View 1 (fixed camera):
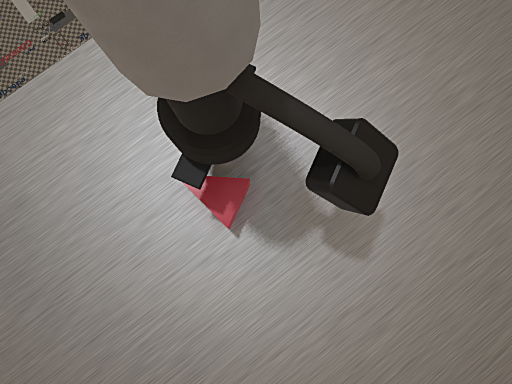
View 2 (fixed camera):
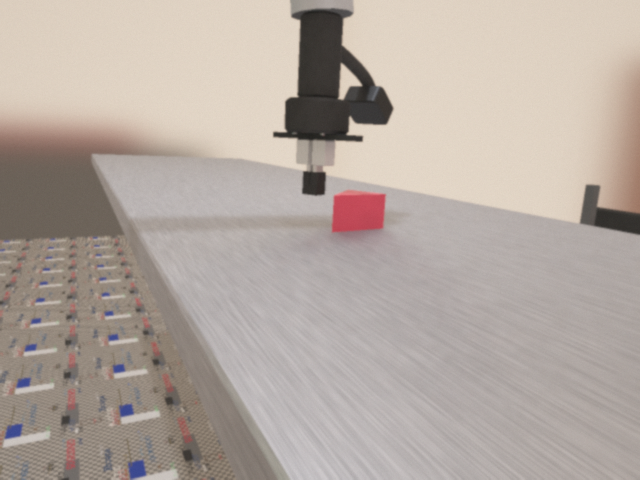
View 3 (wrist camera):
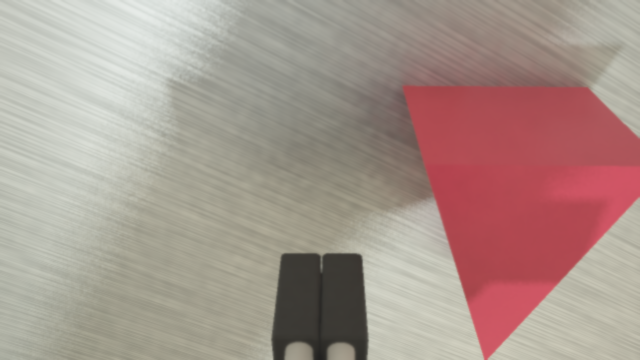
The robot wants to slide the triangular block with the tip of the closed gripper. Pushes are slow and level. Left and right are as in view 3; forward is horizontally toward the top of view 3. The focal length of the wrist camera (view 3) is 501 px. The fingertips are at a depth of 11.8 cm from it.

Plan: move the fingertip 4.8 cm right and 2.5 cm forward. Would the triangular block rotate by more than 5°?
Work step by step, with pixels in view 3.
The push goes from (321, 277) to (555, 195).
In view 3, it goes mostly right.
The center of mass is at (497, 195). Projected to the push's height, it's at (513, 229).
The push's line passes above the center of mass.
Pushing right, above the center of mass, turns it clockwise.
Answer: Yes
